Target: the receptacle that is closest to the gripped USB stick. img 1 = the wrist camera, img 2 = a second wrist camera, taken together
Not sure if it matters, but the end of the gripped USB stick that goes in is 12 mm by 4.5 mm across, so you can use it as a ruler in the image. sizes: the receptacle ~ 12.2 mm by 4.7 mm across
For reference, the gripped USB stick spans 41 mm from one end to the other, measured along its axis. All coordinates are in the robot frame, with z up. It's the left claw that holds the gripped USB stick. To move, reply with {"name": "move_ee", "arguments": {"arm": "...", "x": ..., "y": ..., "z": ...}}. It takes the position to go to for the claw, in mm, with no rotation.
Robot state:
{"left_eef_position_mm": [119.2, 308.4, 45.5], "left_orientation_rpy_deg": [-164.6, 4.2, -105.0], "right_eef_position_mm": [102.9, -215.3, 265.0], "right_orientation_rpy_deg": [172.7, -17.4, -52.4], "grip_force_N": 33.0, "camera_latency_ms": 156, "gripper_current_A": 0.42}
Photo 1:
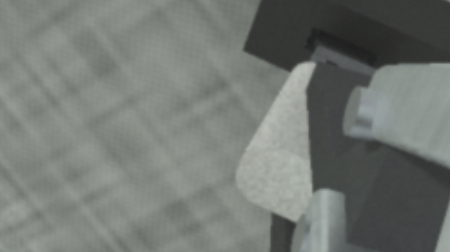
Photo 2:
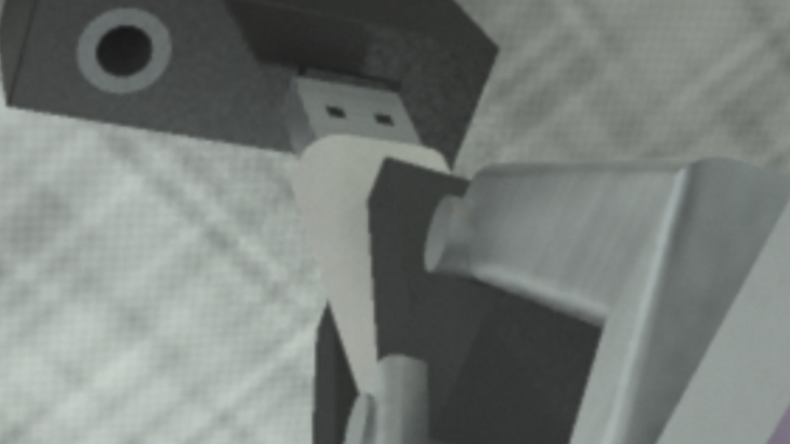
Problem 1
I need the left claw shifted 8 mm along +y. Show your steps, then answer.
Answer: Now at [119.2, 308.4, 45.5]
Move by [0.0, 8.0, 0.0]
x: 119.2 + 0.0 = 119.2
y: 308.4 + 8.0 = 316.4
z: 45.5 + 0.0 = 45.5
Answer: {"name": "move_ee", "arguments": {"arm": "left", "x": 119.2, "y": 316.4, "z": 45.5}}
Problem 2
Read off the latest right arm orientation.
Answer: [172.7, -17.4, -52.4]
